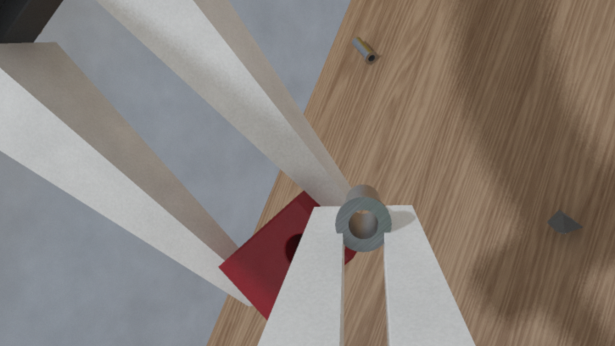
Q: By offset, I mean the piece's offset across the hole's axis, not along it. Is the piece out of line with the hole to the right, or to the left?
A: right
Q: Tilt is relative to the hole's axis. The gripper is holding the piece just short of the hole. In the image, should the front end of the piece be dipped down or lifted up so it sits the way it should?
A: up
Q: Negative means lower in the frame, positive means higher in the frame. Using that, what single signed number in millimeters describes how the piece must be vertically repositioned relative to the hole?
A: -16.7 mm
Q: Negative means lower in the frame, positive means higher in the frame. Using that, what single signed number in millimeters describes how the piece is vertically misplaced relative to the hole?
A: +16.7 mm
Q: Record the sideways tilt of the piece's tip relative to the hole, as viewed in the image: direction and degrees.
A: Left, 11°
